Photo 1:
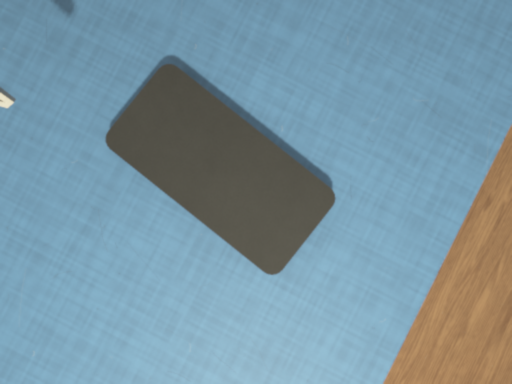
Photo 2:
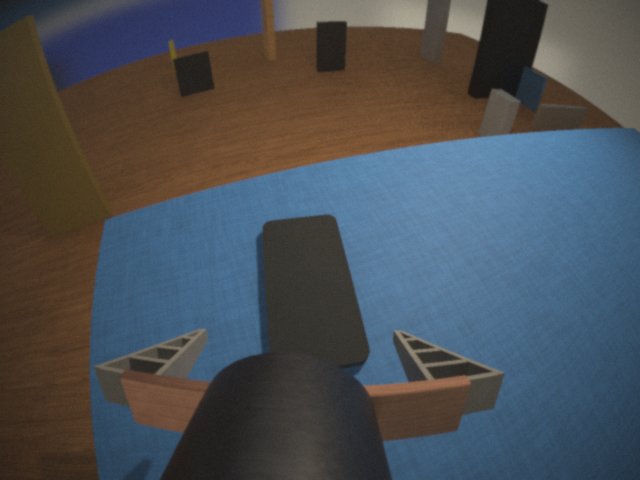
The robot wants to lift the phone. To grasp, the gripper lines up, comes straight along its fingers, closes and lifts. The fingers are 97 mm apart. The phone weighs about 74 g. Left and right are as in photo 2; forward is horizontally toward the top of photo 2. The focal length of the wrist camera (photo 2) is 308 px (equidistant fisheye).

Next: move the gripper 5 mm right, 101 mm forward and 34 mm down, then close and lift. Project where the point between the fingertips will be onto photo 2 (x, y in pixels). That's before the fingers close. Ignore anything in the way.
(312, 234)

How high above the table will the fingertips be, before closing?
38 mm

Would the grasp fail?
Yes
